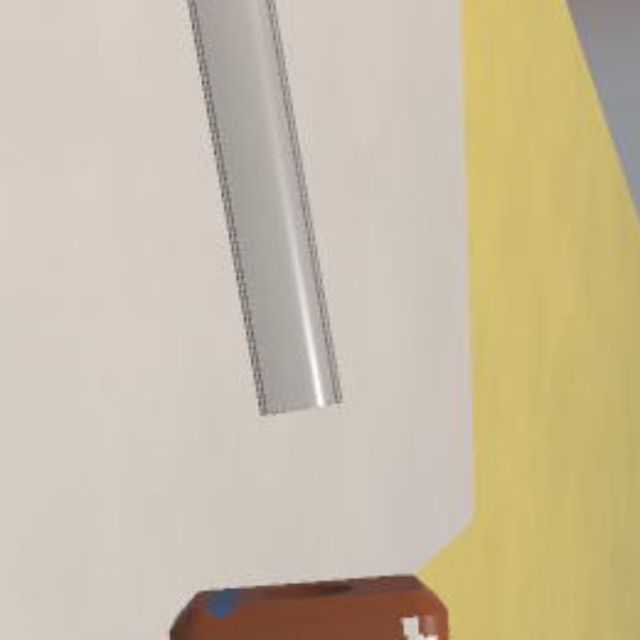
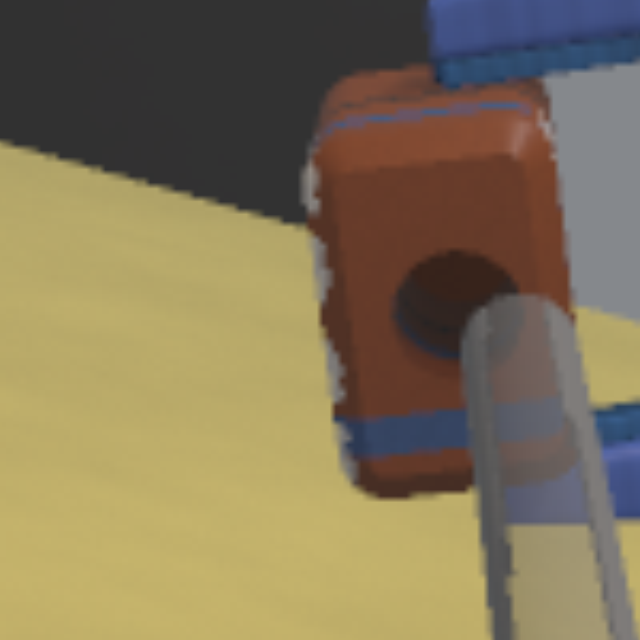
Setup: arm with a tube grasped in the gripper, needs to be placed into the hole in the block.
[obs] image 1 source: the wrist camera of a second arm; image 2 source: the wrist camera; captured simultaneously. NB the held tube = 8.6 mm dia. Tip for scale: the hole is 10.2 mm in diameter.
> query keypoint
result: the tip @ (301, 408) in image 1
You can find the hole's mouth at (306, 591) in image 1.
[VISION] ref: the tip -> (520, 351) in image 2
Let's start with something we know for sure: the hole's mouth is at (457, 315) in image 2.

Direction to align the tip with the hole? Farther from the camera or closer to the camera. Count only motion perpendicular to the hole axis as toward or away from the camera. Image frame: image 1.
Farther
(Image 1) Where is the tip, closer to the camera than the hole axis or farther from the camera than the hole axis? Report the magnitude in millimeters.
4.8 mm closer
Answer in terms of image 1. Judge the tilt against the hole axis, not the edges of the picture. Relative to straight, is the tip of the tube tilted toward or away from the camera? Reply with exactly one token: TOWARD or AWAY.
AWAY
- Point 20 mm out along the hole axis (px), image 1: (292, 405)
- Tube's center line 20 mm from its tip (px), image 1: (268, 214)
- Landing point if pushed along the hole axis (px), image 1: (316, 596)
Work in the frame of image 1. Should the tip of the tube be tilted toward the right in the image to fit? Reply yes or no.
no
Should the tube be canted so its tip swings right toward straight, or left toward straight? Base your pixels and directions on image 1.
Left
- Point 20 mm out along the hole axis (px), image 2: (456, 372)
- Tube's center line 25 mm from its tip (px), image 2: (537, 465)
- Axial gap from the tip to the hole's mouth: 19.6 mm
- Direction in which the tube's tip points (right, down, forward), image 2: [-0.08, -0.34, 0.94]
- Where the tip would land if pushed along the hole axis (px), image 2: (517, 296)
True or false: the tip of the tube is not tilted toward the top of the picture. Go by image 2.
False
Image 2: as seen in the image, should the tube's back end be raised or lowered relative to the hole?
it should be raised.
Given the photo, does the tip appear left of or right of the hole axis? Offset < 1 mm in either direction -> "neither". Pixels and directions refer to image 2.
Right
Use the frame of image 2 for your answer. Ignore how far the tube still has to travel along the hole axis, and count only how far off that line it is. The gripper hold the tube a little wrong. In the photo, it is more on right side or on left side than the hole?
Right side
